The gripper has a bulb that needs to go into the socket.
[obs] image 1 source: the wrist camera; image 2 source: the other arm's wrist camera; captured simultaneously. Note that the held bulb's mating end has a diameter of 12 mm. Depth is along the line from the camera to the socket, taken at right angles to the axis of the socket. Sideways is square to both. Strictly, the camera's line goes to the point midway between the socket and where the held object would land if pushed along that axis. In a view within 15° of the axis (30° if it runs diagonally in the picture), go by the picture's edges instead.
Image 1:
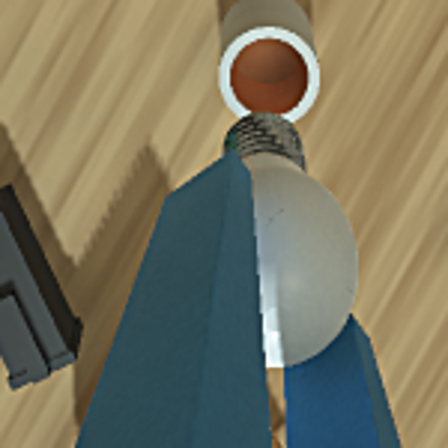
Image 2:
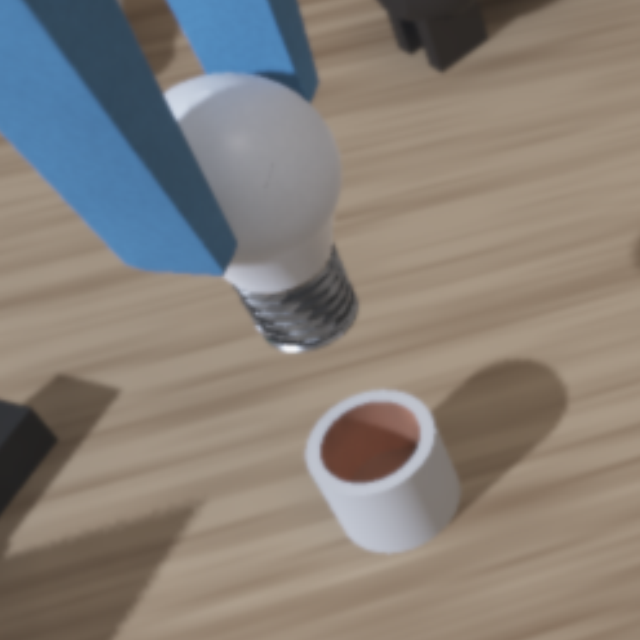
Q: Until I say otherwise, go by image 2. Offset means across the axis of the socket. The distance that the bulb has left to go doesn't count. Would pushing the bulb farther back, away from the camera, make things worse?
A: Yes
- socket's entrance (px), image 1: x=269, y=77
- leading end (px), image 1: x=261, y=150
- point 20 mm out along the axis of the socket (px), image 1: x=273, y=139
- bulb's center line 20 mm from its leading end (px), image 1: x=270, y=235
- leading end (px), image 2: x=309, y=315
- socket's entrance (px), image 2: x=370, y=441
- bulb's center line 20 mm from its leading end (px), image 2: x=254, y=204
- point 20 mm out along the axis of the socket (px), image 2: x=324, y=351
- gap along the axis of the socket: 0.025 m
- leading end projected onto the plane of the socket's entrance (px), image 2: x=367, y=429
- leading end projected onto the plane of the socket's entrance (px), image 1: x=257, y=72
